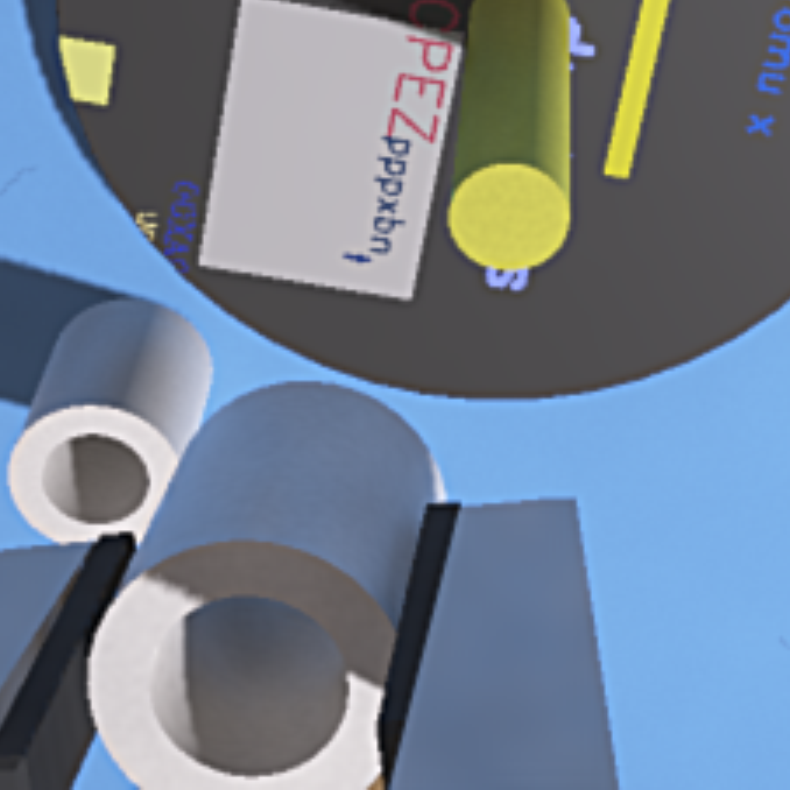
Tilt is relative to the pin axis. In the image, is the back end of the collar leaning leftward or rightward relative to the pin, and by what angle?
Leftward, 3°
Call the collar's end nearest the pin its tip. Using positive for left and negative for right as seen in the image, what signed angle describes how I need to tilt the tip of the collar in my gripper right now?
3°
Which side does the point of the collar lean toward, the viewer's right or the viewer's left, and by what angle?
The viewer's right, 3°
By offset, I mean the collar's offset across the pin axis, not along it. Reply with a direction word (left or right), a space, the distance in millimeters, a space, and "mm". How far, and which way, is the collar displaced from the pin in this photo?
left 12.1 mm
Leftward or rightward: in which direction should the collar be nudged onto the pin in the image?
Rightward
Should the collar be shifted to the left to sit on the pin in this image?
No
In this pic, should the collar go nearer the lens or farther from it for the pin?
Farther
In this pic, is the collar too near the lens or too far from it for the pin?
Too near
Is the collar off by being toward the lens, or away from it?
Toward the lens, 3.5 mm.
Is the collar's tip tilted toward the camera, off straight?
No.
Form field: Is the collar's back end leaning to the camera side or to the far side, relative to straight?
The back end leans 8° to the camera side.
